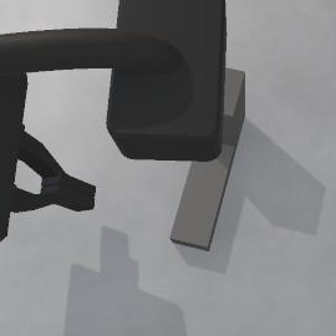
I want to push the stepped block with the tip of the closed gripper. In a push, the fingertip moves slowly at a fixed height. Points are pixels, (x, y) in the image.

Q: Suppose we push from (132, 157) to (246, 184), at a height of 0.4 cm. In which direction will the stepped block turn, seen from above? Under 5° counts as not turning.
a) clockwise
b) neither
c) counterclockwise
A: c
